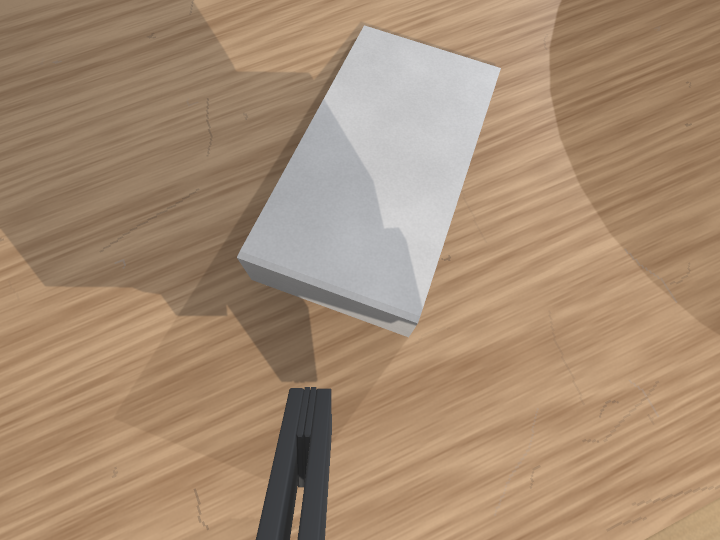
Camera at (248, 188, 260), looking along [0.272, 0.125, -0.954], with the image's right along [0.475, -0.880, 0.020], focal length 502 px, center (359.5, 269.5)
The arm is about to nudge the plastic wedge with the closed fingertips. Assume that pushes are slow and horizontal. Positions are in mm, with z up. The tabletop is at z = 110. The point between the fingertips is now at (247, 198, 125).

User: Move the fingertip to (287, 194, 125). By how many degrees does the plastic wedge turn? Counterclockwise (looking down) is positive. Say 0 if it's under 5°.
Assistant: 11

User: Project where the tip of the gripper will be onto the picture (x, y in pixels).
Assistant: (394, 286)

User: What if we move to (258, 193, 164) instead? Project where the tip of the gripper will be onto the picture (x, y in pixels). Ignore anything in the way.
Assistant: (349, 364)
